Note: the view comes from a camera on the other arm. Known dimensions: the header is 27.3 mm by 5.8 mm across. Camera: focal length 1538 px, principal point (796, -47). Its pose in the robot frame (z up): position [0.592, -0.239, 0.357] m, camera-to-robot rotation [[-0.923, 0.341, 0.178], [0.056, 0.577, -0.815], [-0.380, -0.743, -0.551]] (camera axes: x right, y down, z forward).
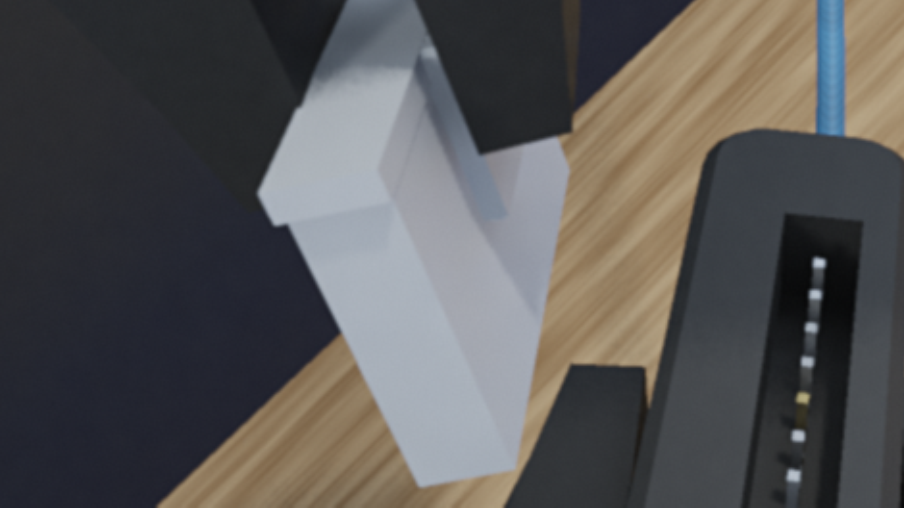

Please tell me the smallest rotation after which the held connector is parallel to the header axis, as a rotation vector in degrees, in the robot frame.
[-7, -15, -3]
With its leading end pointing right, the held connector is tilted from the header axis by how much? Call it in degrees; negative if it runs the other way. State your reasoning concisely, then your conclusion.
Leading end at (505, 312)
20 mm back along its center line: (393, 50)
If it were straight, that would be at (480, 67)
The difference has a component of 93.9 px left
At about 18.25 px/mm, that's 93.9 / 18.25 = 5.1 mm
Its rear end leans asin(5.1 / 20) = 15° that way, so its leading end points right
=> +15
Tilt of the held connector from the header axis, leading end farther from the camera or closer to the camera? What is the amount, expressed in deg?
Closer, 8°
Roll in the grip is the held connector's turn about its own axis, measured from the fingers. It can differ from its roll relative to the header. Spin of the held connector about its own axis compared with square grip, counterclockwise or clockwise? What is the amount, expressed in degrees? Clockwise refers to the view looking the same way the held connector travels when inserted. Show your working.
Across its leading end, its midline runs from (463, 321) to (547, 304)
Square in the fingers, that would run from (462, 323) to (547, 302)
So it's rolled about 4° clockwise
=> Clockwise, 4°
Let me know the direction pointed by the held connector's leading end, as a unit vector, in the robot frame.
[0.17, 0.11, -0.98]
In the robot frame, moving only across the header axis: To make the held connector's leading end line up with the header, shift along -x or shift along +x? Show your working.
Move right ≈ 19.2 mm, along [-0.91, -0.03, -0.42]
Move farther from the camera ≈ -0.1 mm, along [0.02, -1.00, 0.02]
x: 19.2 × -0.91 + -0.1 × 0.02 = -17.5 mm
=> -x
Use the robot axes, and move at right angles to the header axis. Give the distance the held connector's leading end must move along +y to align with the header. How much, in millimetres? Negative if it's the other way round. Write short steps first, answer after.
Move right ≈ 19.2 mm, along [-0.91, -0.03, -0.42]
Move farther from the camera ≈ -0.1 mm, along [0.02, -1.00, 0.02]
y: 19.2 × -0.03 + -0.1 × -1.0 = -0.5 mm
=> -0.5
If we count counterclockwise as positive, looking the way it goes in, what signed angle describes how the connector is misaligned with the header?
8°
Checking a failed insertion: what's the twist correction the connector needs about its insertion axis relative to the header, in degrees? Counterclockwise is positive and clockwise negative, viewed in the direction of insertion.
-8°
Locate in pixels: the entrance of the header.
(806, 364)
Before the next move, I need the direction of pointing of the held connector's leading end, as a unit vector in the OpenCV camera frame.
[0.23, 0.85, 0.48]
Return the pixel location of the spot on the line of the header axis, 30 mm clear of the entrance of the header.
(832, 4)
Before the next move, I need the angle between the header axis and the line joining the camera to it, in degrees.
39°
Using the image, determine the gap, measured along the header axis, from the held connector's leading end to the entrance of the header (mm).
6.0 mm
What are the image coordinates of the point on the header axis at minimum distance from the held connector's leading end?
(810, 303)
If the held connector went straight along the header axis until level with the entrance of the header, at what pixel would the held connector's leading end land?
(511, 375)
